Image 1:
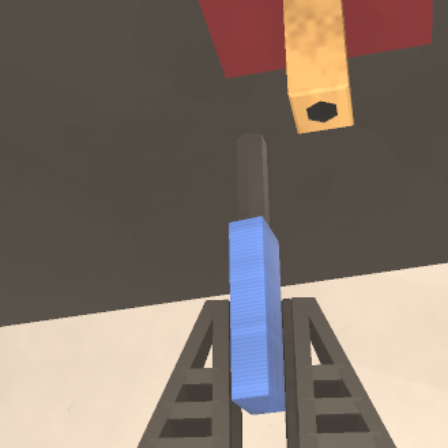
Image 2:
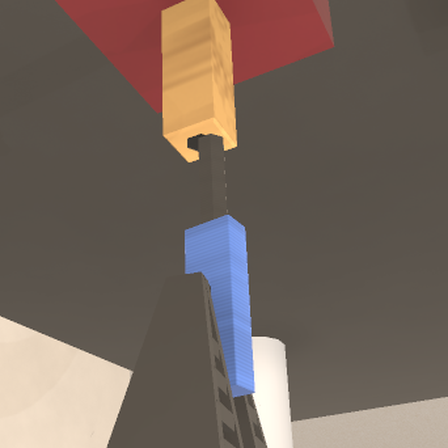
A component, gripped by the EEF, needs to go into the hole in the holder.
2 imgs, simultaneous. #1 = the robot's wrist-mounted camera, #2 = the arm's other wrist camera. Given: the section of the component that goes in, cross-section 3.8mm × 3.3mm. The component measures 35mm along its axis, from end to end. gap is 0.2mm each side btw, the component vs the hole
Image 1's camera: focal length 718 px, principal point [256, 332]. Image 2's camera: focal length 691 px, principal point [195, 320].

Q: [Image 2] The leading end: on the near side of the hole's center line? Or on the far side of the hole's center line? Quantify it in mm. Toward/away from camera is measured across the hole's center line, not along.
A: 10.5 mm to the near side
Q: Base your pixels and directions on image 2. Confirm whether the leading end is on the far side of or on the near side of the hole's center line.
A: Near side
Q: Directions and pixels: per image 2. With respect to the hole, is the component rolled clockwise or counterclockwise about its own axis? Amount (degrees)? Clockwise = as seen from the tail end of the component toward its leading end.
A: 6.8° counterclockwise
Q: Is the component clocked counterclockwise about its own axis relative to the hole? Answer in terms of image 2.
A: Yes
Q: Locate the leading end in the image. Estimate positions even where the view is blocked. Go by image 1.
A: [251, 141]
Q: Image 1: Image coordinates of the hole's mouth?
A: [322, 112]
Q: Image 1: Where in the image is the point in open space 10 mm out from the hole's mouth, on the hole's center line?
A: [326, 173]
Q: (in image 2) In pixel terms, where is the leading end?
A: [211, 141]
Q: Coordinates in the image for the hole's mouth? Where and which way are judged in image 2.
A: [200, 143]
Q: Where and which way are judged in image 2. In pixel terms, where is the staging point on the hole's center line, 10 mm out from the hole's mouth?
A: [202, 199]
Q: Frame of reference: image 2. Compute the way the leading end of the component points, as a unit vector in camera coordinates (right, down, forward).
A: [-0.03, -0.93, 0.37]
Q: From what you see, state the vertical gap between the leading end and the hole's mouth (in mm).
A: 7.6
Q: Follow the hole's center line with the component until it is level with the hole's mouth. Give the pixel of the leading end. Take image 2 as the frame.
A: [209, 96]
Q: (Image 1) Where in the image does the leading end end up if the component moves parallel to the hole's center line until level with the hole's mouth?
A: [250, 93]
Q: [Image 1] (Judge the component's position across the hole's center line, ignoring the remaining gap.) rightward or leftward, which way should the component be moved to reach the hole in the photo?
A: rightward
